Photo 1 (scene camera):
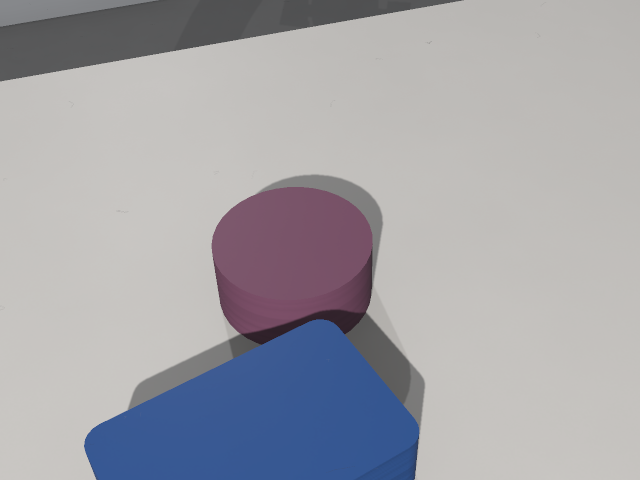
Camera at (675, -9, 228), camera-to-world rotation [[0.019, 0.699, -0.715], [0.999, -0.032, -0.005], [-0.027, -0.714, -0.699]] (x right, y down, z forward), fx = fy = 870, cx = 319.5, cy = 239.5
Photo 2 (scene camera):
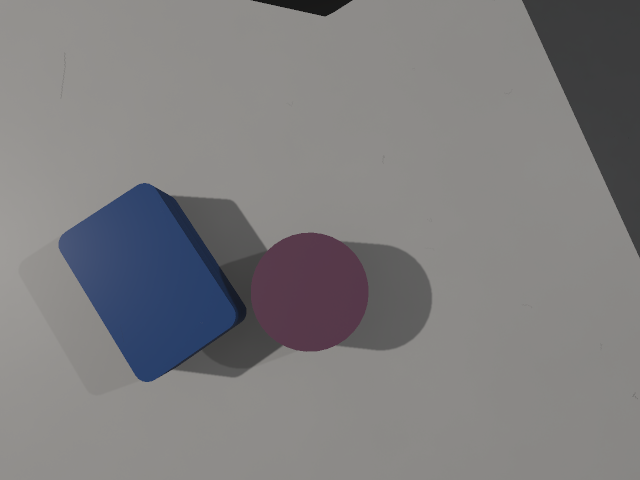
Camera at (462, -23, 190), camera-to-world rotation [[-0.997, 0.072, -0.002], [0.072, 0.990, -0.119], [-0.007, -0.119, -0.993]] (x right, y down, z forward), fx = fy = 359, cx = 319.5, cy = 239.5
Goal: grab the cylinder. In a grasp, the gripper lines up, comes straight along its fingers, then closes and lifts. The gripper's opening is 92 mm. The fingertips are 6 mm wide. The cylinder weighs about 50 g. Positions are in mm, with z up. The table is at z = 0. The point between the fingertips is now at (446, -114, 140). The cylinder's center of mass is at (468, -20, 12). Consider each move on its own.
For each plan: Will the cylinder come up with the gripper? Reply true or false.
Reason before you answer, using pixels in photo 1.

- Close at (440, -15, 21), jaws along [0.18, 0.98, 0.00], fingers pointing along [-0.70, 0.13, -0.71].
Open fingertips: (183, 182) and (436, 204)
Their height above the table: 21 mm
Way in: clear.
The fingers overlap it by 8 mm from their tips.
They meet a corner or a slope.
That's too steep for friction to hold.
Answer: false

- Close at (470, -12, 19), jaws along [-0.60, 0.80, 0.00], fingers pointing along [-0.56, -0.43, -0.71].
Open fingertips: (200, 323) and (416, 198)
Their height above the table: 19 mm
Way in: clear.
The fingers overlap it by 12 mm from their tips.
Width at the pads: 52 mm
Once gripped, the pads press on it about 10° from head-on.
Weight: about 50 g
Center of mass: (293, 265)
The pads can hold that.
Answer: true

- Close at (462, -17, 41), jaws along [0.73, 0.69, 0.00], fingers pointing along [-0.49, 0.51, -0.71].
Open fingertips: (209, 132) and (404, 262)
Their height above the table: 41 mm
Way in: clear.
Between the pads: nothing. They close 20 mm short of it.
Answer: false

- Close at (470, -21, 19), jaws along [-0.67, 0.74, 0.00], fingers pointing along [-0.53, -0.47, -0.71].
Open fingertips: (180, 331) and (386, 193)
Their height above the table: 19 mm
Way in: clear.
The fingers overlap it by 11 mm from their tips.
Width at the pads: 53 mm
Once gripped, the pads press on it head-on.
Weight: about 50 g
Center of mass: (293, 265)
The pads can hold that.
Answer: true

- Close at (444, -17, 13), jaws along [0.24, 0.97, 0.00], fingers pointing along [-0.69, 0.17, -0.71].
Open fingertips: (182, 200) and (429, 232)
Their height above the table: 13 mm
Way in: clear.
The fingers overlap it by 19 mm from their tips.
Width at the pads: 48 mm
Once gripped, the pads press on it about 10° from head-on.
Weight: about 50 g
Center of mass: (293, 265)
The pads can hold that.
Answer: true
